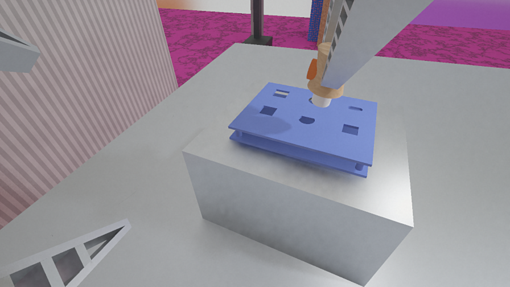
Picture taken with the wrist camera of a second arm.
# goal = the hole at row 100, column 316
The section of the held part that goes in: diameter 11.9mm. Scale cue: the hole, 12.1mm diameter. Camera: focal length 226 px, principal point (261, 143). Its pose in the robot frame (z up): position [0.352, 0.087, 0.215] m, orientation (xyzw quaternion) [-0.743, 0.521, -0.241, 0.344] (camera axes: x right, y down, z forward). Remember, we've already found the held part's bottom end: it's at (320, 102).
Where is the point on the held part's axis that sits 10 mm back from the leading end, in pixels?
(324, 89)
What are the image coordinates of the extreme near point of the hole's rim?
(315, 104)
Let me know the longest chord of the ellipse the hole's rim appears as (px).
14
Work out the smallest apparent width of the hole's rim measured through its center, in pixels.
7
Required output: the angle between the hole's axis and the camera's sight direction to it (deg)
61
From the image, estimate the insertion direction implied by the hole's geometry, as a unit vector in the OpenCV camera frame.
[0.00, 0.76, 0.65]
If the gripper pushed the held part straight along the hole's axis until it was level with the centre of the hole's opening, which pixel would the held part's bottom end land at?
(314, 131)
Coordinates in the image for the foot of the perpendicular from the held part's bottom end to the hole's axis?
(320, 74)
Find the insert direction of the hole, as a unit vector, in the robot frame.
[0.00, 0.00, -1.00]
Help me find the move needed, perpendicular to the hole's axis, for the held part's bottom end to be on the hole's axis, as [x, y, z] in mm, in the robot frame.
[44.2, 6.6, 0.0]
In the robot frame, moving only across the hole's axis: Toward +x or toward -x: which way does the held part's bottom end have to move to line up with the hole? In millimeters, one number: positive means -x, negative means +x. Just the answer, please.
-44.2
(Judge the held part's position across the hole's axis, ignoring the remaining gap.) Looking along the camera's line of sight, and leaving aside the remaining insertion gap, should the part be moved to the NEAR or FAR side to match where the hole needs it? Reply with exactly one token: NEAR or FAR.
FAR
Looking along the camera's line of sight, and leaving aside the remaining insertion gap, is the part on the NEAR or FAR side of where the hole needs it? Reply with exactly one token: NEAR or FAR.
NEAR
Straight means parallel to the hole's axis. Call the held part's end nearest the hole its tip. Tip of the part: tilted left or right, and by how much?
Left by 7°
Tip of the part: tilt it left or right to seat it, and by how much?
Right by 7°
